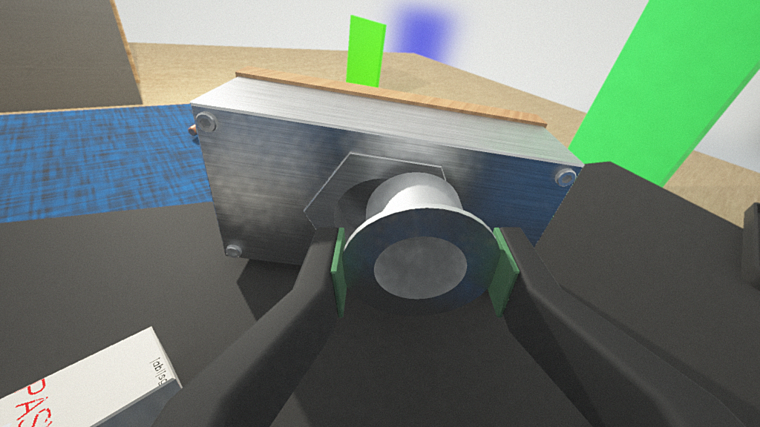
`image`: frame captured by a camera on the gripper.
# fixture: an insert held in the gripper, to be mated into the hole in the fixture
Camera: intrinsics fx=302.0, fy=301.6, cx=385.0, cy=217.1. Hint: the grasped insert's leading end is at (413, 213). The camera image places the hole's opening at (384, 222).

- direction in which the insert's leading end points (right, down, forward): [0.00, -0.62, 0.78]
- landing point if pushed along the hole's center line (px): (412, 208)
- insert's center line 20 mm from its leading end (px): (417, 248)
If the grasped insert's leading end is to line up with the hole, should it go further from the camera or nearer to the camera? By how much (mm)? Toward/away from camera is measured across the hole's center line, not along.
7.4 mm further
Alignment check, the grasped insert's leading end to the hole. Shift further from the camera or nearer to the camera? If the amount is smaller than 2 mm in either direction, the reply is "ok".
further
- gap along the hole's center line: 3.4 mm
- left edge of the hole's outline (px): (334, 223)
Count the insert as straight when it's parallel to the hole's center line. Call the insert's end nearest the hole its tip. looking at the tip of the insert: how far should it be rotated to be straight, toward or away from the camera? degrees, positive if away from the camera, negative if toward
+2°
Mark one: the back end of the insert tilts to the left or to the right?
right
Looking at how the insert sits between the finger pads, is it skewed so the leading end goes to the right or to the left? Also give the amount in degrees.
0°
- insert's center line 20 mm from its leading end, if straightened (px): (415, 247)
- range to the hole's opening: 12.8 cm
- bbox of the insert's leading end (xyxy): [366, 172, 460, 246]
